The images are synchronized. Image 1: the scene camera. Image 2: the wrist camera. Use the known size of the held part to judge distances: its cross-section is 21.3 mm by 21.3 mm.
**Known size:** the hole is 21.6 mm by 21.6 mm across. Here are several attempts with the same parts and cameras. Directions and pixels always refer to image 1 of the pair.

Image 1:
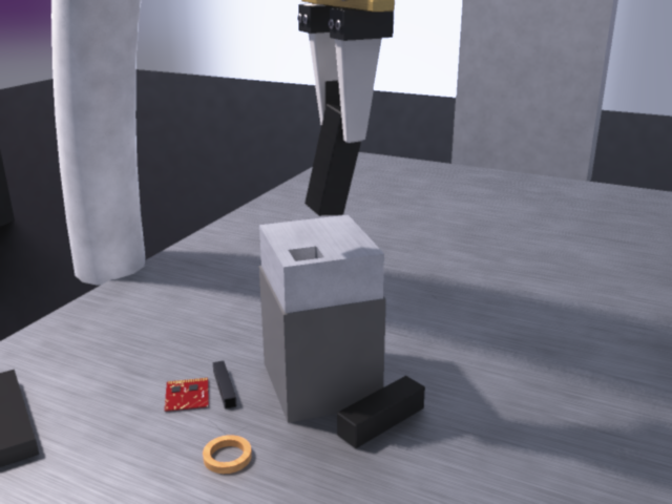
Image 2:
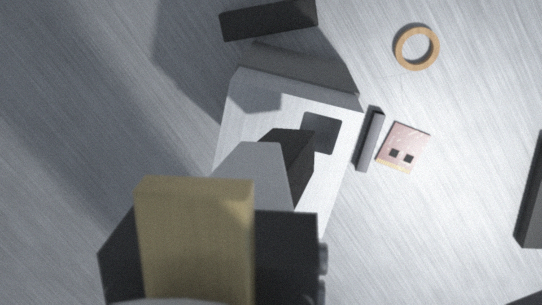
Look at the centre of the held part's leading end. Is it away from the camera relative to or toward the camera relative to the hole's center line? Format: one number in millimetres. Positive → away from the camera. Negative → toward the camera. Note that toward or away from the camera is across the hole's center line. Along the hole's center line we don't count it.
3.8

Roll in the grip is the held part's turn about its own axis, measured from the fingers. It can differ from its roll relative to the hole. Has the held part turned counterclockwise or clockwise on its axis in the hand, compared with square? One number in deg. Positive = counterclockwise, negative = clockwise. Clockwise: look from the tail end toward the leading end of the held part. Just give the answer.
1.9

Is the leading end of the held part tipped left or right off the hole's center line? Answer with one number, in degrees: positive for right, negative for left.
-12.7

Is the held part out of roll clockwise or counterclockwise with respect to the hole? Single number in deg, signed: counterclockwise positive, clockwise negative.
14.0

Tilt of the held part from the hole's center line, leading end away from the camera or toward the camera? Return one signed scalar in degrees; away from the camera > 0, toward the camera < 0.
1.6

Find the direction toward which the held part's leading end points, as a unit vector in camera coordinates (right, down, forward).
[-0.22, 0.89, 0.41]

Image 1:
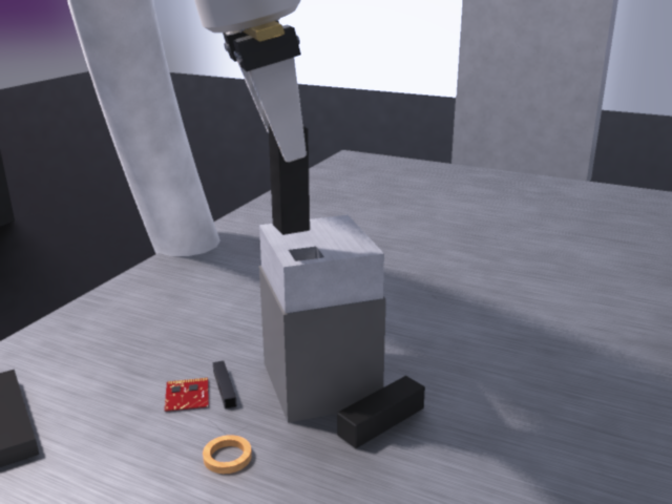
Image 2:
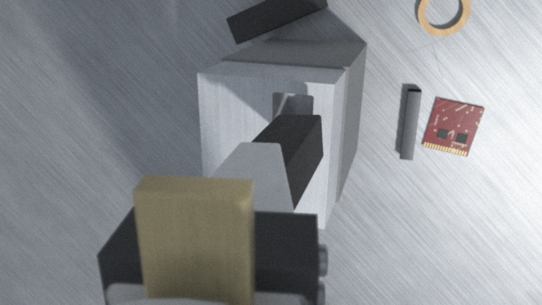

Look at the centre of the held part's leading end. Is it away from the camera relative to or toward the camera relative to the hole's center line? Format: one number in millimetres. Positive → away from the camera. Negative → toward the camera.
1.5

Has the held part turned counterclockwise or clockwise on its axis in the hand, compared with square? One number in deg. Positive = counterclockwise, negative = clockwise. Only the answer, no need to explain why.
6.5

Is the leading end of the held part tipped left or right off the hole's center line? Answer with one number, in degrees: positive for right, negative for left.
0.0

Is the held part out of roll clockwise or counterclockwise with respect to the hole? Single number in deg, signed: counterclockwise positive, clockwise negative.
6.5

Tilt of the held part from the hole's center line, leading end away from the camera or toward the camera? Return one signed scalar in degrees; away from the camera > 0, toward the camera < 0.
0.0

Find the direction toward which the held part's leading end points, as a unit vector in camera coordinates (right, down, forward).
[0.00, 0.92, 0.40]

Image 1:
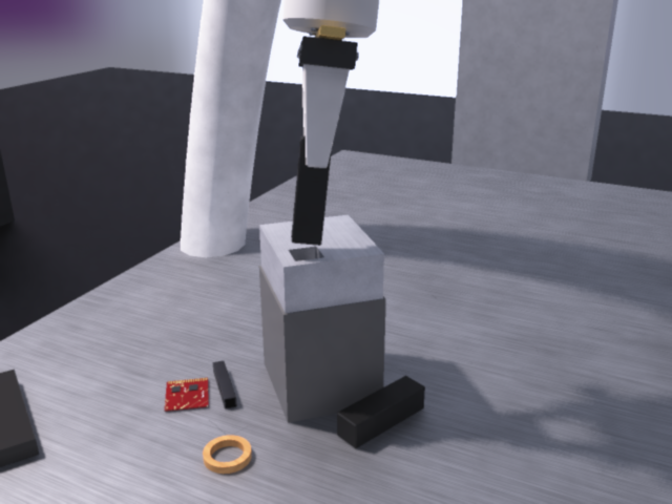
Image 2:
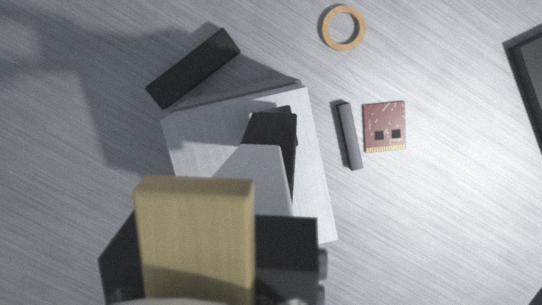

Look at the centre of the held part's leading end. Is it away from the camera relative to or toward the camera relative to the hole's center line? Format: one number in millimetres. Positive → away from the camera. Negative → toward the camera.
0.0

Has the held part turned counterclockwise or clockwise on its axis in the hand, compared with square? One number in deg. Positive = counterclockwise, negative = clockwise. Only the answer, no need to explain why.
0.0

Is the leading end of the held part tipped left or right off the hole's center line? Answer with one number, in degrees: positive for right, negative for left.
-6.9

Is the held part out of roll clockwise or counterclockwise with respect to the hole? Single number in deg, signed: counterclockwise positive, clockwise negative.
-13.5

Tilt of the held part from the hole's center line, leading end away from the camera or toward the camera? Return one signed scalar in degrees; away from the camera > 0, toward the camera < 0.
-11.2

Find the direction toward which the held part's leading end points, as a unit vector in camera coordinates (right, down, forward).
[-0.11, 0.97, 0.21]
